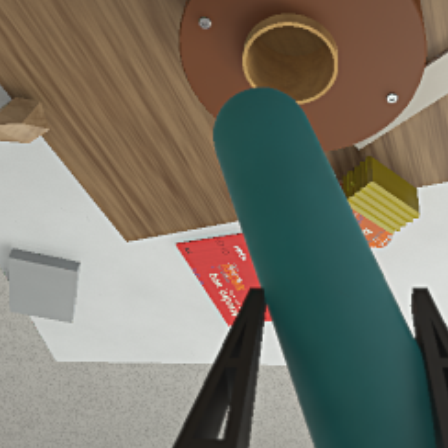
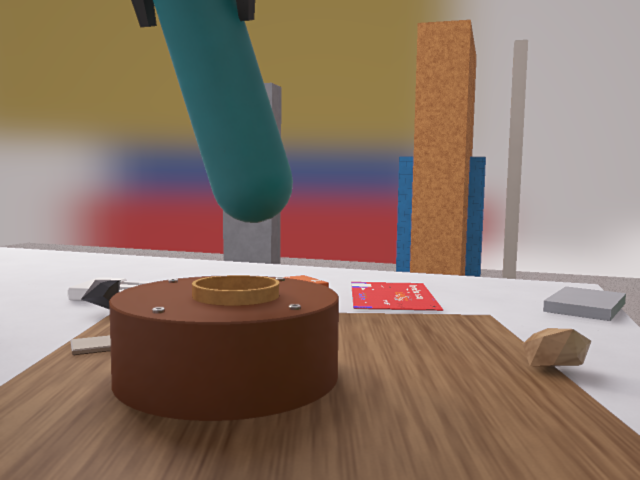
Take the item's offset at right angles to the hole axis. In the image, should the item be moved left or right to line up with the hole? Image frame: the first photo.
Right

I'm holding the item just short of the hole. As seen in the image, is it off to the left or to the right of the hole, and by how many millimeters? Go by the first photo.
To the left, 11.8 mm

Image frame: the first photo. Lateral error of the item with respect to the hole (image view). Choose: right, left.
Left

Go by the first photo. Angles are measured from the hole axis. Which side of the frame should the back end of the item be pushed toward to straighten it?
Left

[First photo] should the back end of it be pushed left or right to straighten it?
left
